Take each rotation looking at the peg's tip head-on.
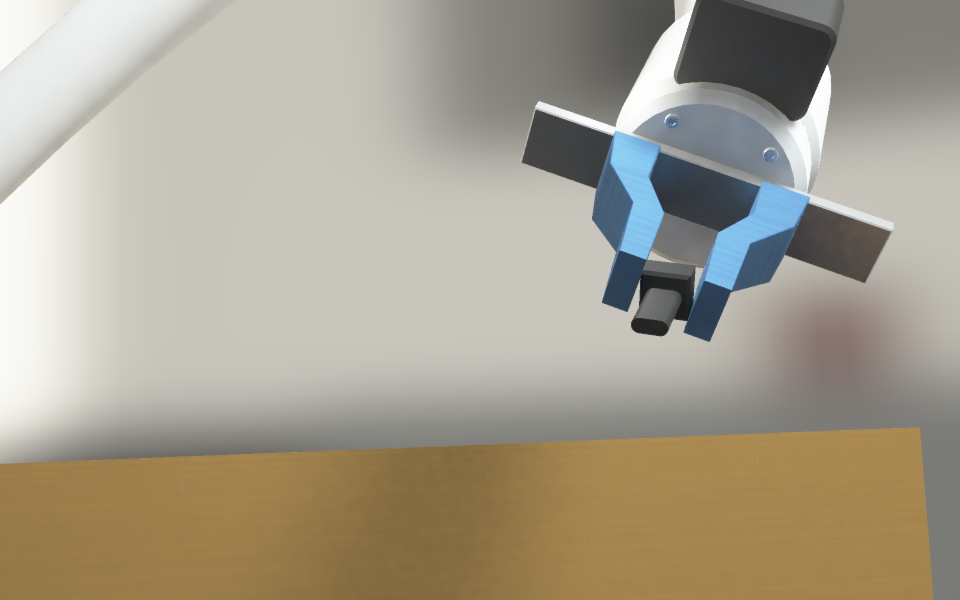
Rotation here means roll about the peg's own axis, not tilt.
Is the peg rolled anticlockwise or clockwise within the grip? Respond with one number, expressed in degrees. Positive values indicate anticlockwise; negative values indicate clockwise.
16
